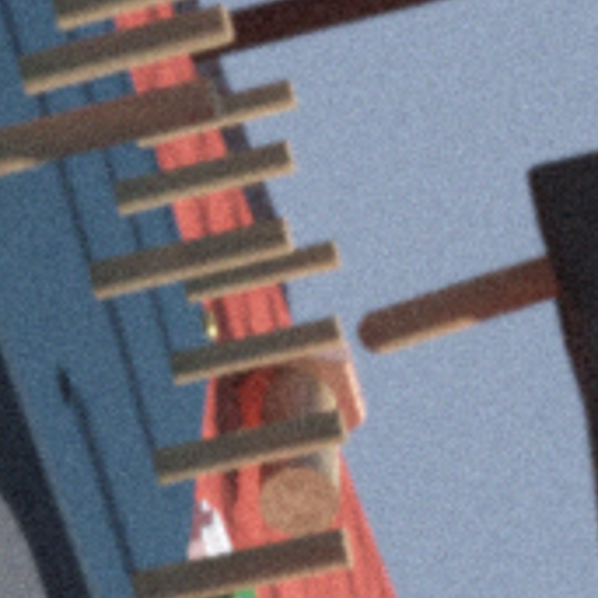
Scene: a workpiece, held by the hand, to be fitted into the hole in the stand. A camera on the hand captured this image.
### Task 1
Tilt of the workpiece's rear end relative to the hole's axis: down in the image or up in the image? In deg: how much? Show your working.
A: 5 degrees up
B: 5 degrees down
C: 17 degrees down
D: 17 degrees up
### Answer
Tip at (358, 338)
10 mm back along its center line: (454, 307)
If it were straight, that would be at (457, 315)
The difference has a component of 9.1 px up in the image
At about 10.2 px/mm, that's 9.1 / 10.2 = 0.9 mm
Its rear end leans asin(0.9 / 10) = 5° that way, so its tip points down in the image
Final answer: A
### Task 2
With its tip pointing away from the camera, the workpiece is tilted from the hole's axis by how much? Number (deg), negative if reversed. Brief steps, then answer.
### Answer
If it were straight, the workpiece would be seen about 85° from end-on
It's seen about 82° from end-on
Its rear end leans 85 - 82 = 3° toward the camera, so its tip points away from the camera
Final answer: +3
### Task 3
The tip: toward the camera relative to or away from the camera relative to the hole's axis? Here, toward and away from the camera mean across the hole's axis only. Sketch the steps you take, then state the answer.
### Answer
Tip at (358, 338), hole at (64, 385)
Gap along the axis ≈ 31.4 mm
Pushed straight in, it lands at (59, 406)
Its miss has a component of 9.9 px toward the camera
Scale that way ≈ 2.56 px/mm
Offset = 9.9 / 2.56 = 3.9 mm
Final answer: Toward
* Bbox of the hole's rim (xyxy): [57, 363, 72, 407]
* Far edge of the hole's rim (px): (70, 384)
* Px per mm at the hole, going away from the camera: 2.5
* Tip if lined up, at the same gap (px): (357, 318)
